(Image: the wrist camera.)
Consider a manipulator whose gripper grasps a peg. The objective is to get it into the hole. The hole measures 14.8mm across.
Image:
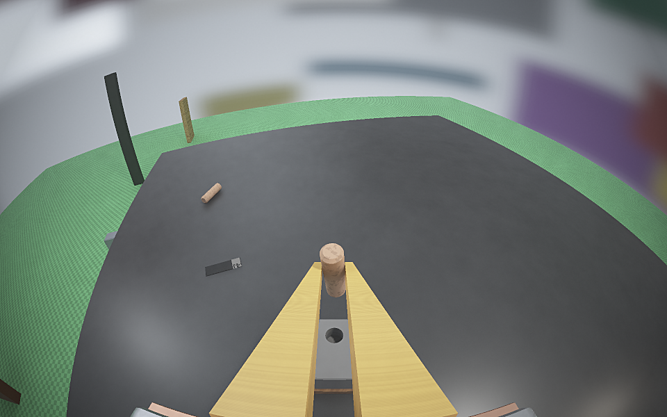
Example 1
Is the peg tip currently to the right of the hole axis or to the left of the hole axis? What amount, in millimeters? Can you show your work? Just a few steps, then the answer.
Tip at (336, 289), hole at (334, 335)
Gap along the axis ≈ 40.8 mm
Pushed straight in, it lands at (336, 318)
Its miss has a component of 2.4 px to the right
Scale that way ≈ 1.2 px/mm
Offset = 2.4 / 1.2 = 2.0 mm
So: right, 2.0 mm
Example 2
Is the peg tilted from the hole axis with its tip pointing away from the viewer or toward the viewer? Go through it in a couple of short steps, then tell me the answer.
If it were straight, the peg would be seen about 38° from end-on
It's seen about 25° from end-on
Its top leans 38 - 25 = 13° toward the viewer, so its tip points away from the viewer
So: away
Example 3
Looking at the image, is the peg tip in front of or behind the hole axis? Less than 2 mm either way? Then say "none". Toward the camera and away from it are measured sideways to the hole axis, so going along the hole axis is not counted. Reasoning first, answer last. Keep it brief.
Tip at (336, 289), hole at (334, 335)
Gap along the axis ≈ 40.8 mm
Pushed straight in, it lands at (336, 318)
Its miss has a component of 17.3 px away from the viewer
Scale that way ≈ 1.01 px/mm
Offset = 17.3 / 1.01 = 17.1 mm
So: behind
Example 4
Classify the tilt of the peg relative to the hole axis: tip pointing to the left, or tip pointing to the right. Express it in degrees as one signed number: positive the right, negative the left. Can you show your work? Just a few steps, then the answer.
Tip at (336, 289)
50 mm back along its center line: (331, 253)
If it were straight, that would be at (335, 239)
The difference has a component of 4.1 px to the left
At about 1.68 px/mm, that's 4.1 / 1.68 = 2.4 mm
Its top leans asin(2.4 / 50) = 3° that way, so its tip points to the right
So: 3
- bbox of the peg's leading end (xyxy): [329, 283, 343, 295]
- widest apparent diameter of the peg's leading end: 14 px
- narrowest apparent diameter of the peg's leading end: 12 px
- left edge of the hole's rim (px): (325, 335)
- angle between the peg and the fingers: 56°
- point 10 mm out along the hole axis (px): (334, 329)
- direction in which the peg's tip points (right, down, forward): [0.06, 0.68, 0.73]
